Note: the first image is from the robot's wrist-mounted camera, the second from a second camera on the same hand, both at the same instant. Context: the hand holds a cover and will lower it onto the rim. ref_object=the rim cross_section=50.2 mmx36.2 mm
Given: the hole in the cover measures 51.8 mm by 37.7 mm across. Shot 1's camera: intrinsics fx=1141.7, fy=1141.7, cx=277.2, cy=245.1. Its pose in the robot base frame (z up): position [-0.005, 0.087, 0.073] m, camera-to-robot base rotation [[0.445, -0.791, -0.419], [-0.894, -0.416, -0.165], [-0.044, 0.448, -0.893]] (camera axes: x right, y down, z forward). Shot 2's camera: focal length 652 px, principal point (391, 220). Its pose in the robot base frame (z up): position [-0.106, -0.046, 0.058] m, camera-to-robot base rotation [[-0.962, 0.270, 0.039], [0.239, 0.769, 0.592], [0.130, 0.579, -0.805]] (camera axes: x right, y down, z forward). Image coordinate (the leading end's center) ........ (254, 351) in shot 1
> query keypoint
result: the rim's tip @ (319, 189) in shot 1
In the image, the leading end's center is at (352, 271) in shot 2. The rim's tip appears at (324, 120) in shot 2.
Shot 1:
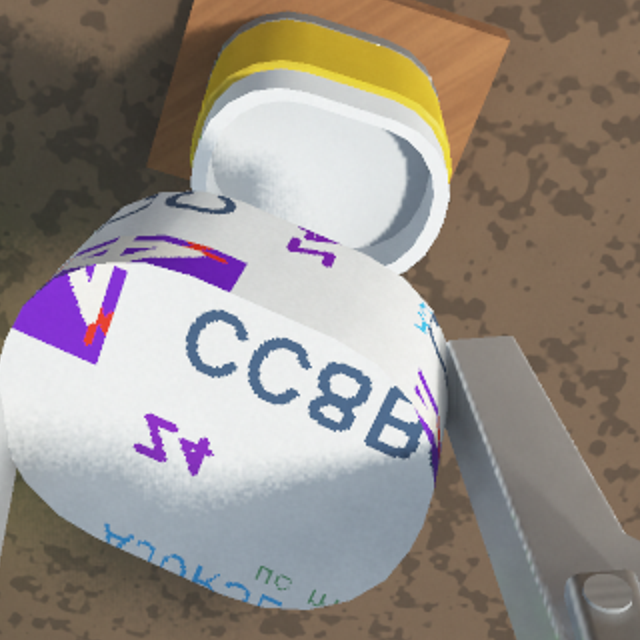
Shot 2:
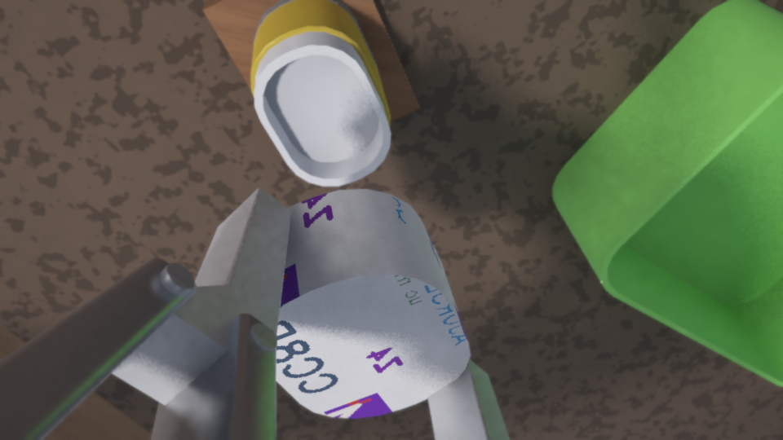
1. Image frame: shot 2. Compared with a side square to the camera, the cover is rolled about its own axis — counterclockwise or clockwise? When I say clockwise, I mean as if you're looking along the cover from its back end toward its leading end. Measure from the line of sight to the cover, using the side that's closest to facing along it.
counterclockwise
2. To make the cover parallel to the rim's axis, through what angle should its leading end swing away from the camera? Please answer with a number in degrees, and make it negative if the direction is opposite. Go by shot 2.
10
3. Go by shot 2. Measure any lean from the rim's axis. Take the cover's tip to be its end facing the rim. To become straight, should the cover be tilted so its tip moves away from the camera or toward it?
It should be tilted so its tip moves away from the camera.
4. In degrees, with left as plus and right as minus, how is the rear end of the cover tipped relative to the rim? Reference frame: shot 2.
-4°
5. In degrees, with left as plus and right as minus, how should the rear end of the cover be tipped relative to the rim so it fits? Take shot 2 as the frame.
+4°
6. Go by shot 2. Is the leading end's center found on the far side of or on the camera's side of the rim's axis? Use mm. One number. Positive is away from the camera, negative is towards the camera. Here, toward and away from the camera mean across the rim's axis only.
8.9
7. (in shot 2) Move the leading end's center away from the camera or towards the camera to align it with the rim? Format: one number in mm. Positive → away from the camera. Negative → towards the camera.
-8.9
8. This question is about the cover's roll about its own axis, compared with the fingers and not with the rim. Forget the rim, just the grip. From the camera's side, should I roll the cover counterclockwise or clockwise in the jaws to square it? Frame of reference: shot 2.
counterclockwise
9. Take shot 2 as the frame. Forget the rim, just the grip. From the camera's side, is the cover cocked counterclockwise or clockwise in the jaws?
clockwise
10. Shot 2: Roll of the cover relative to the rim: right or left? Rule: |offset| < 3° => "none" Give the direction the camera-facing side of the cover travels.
none
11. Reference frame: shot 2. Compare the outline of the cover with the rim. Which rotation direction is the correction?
Counterclockwise
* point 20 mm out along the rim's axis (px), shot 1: (318, 235)
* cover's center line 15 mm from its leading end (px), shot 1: (227, 404)
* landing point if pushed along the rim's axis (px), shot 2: (336, 144)
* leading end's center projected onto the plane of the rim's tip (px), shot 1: (275, 173)
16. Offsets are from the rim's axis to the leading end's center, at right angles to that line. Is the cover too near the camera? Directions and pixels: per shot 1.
Yes
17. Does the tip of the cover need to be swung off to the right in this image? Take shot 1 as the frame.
No.
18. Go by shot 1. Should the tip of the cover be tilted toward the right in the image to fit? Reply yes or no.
no
